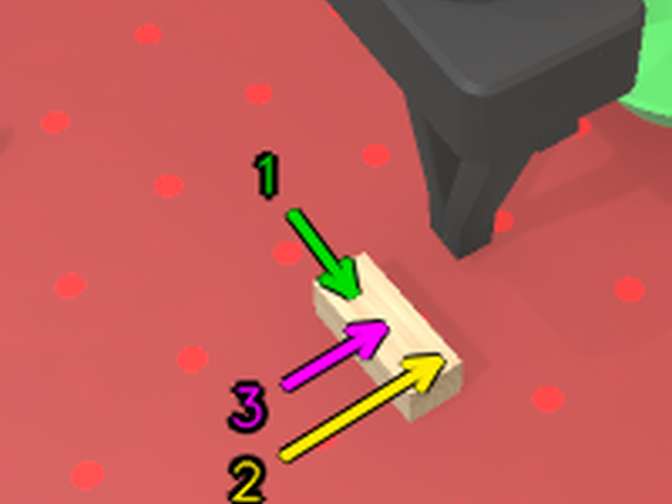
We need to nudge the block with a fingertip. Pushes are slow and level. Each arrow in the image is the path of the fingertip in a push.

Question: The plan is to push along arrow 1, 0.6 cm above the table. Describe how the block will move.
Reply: It slides along with almost no turn.
